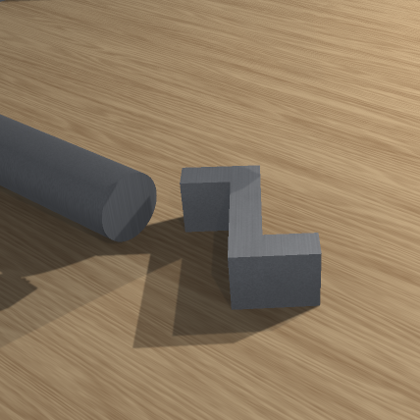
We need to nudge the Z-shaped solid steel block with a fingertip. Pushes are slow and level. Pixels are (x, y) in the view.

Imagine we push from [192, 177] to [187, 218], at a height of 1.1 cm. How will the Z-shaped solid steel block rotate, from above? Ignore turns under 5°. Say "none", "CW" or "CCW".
CCW
